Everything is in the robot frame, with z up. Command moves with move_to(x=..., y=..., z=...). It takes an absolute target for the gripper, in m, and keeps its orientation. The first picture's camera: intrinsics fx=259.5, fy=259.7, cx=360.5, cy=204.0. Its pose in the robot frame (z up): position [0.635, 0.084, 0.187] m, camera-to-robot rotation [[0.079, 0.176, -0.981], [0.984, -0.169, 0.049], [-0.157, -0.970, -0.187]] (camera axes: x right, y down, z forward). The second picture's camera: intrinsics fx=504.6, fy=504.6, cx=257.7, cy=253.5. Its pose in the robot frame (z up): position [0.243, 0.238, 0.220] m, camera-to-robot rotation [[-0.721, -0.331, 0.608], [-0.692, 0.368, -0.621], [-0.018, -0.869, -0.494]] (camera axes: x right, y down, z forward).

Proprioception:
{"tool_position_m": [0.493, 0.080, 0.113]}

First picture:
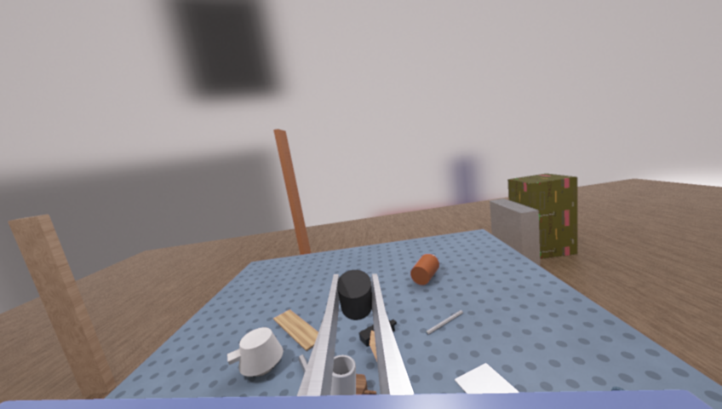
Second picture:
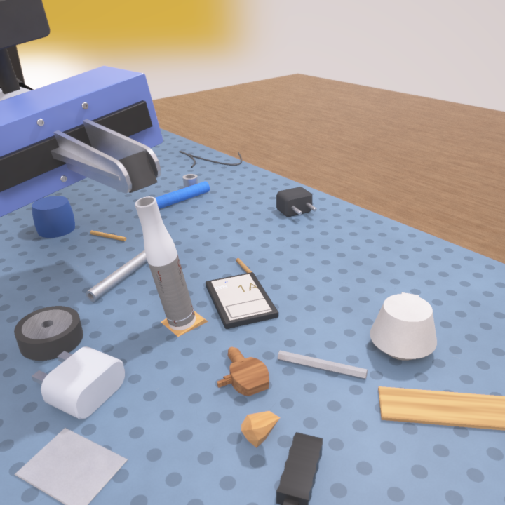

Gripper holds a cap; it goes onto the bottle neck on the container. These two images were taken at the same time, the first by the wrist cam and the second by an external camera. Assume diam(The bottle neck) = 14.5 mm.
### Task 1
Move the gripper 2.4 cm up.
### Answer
move_to(x=0.493, y=0.080, z=0.137)
